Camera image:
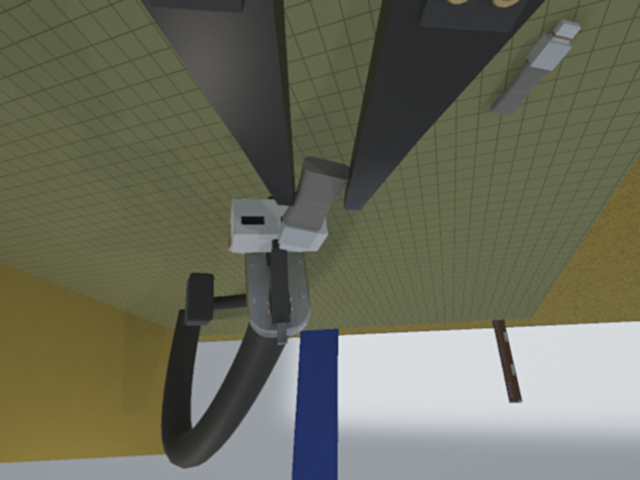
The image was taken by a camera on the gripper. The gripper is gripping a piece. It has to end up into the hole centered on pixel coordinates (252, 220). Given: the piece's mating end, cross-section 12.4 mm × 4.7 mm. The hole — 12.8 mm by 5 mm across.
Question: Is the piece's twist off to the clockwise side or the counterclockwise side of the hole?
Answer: clockwise
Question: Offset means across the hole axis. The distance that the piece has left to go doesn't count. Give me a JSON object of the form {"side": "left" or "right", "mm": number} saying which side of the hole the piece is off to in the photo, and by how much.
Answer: {"side": "right", "mm": 24.8}
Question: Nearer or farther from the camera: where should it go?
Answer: farther
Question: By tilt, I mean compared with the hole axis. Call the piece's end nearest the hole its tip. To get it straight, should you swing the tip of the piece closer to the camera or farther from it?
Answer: farther
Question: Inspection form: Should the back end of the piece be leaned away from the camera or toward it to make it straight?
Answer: The back end should be leaned 3° toward the camera.
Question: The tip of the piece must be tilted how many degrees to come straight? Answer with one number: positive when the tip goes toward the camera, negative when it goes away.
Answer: -3°
